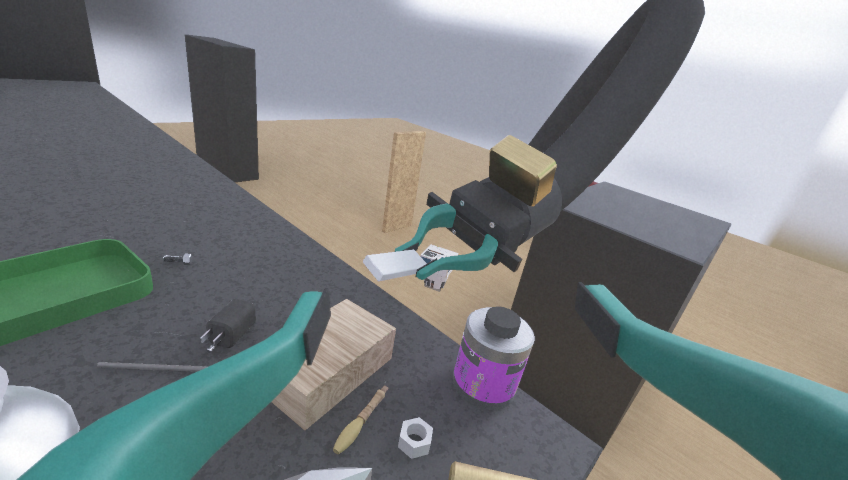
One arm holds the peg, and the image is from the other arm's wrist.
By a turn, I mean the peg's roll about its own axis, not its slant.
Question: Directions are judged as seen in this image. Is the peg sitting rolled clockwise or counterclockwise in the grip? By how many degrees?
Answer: Clockwise, 7 deg
